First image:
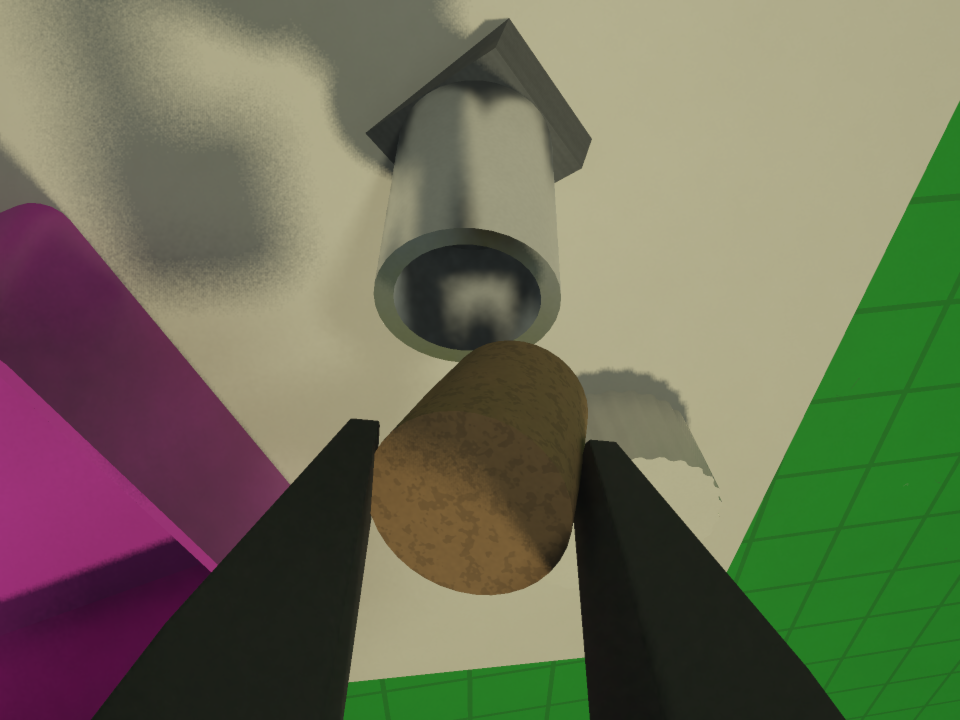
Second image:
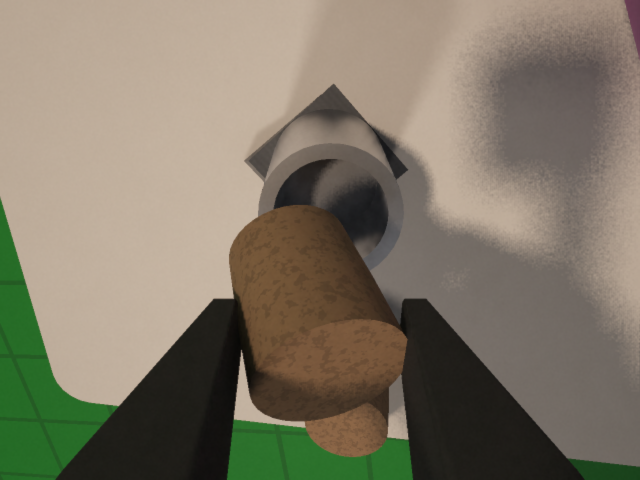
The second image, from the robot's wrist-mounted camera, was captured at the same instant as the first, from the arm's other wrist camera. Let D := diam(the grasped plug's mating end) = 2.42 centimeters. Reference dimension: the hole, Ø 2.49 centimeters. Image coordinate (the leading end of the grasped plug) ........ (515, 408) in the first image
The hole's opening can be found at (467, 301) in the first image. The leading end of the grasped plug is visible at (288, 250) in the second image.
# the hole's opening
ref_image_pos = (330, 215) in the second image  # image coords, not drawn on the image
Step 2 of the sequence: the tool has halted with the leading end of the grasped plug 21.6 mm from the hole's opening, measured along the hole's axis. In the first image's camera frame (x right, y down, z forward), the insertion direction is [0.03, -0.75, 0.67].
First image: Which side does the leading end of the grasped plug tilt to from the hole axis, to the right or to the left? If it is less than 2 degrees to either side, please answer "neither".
right

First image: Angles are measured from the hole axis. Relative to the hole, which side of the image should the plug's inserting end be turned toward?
Left
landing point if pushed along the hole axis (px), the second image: (292, 213)
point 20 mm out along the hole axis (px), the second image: (332, 249)
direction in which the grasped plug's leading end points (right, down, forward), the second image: [-0.28, -0.68, 0.68]
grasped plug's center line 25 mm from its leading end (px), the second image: (326, 360)
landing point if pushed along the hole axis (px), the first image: (515, 307)
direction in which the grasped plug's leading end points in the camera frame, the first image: [0.25, -0.37, 0.89]

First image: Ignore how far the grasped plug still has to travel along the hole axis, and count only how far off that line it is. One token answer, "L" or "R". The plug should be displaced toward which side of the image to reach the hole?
L

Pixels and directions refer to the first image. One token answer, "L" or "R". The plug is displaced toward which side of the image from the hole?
R

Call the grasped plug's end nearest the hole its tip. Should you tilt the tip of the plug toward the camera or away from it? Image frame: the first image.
toward

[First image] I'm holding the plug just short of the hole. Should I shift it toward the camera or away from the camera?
I should shift it toward the camera.

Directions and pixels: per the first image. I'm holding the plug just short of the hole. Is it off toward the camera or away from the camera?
It's off away from the camera.
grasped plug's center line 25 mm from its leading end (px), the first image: (472, 495)
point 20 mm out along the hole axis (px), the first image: (462, 393)
